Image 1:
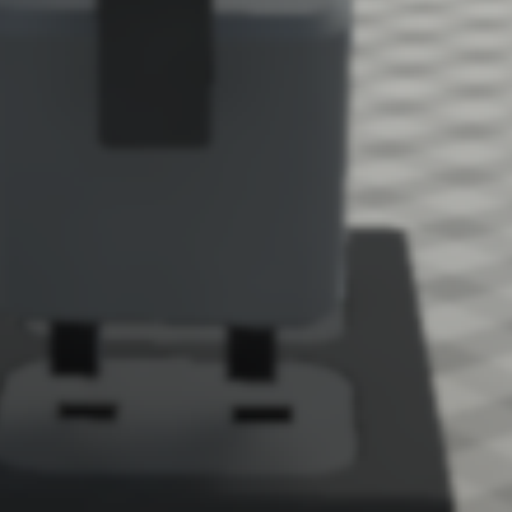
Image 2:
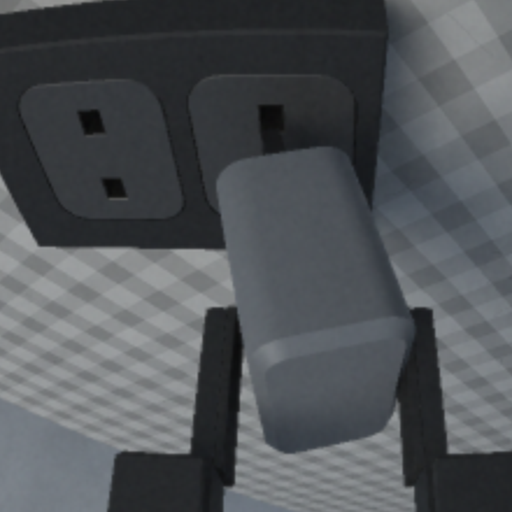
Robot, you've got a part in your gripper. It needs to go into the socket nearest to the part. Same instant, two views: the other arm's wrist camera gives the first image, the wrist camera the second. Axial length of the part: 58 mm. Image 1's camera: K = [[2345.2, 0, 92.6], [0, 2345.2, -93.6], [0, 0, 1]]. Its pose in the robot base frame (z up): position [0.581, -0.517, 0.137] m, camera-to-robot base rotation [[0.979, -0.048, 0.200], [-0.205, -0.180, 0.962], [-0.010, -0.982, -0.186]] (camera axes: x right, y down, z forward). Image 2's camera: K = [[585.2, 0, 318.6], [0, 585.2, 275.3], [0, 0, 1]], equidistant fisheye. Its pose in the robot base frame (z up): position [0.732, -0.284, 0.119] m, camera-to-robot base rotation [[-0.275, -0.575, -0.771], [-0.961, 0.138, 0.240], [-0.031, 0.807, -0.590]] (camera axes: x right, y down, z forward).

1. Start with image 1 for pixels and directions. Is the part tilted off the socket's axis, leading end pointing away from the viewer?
yes
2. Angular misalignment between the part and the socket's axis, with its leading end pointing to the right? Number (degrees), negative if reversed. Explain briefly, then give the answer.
Leading end at (163, 373)
30 mm back along its center line: (162, 170)
If it were straight, that would be at (162, 144)
The difference has a component of 0.3 px to the right
At about 8.19 px/mm, that's 0.3 / 8.19 = 0.0 mm
Its tail end leans asin(0.0 / 30) = 0° that way
Final answer: 0
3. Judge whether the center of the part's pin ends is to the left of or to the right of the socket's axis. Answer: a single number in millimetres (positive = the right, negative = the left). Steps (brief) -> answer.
Leading end at (163, 373), socket at (174, 412)
Gap along the axis ≈ 5.3 mm
Pushed straight in, it lands at (163, 412)
Its miss has a component of 10.9 px to the left
Scale that way ≈ 7.91 px/mm
Offset = 10.9 / 7.91 = 1.4 mm
Final answer: -1.4
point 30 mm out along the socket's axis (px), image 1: (173, 184)
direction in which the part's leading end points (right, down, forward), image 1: [0.02, 0.90, 0.43]
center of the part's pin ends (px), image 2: (273, 176)
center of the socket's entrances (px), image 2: (274, 156)
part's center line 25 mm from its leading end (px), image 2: (295, 259)
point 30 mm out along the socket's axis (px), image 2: (262, 258)
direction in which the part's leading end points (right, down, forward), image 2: [-0.23, -0.78, 0.58]
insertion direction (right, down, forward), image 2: [0.03, -0.81, 0.59]
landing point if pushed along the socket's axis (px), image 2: (275, 160)
